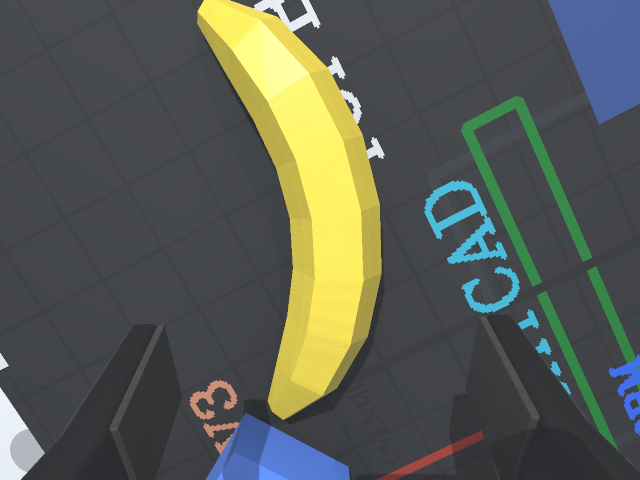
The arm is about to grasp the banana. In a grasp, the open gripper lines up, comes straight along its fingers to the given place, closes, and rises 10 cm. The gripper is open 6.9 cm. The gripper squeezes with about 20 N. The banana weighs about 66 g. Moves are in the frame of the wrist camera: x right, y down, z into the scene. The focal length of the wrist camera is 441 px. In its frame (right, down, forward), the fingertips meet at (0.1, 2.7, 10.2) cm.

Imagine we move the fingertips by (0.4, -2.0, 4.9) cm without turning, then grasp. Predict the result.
It's held firmly, and lifts cleanly.

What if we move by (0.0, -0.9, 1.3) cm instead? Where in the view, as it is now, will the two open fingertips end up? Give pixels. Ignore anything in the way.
(190, 313) and (454, 306)

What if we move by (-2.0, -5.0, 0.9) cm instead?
(107, 155) and (380, 147)

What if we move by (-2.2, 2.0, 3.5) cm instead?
(141, 395) and (362, 389)

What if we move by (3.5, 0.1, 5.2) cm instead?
(323, 323) and (520, 318)

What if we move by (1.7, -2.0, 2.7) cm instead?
(263, 268) and (498, 262)

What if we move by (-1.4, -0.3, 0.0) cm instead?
(113, 348) and (410, 340)

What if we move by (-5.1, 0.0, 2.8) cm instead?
(33, 335) and (267, 329)
